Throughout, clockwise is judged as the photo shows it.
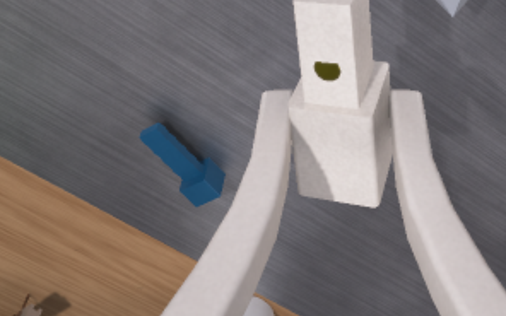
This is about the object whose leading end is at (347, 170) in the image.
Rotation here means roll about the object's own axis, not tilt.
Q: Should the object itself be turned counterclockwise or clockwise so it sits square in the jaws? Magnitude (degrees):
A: counterclockwise, 15.5°

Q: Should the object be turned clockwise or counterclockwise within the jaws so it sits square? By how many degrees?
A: counterclockwise, 15.5°
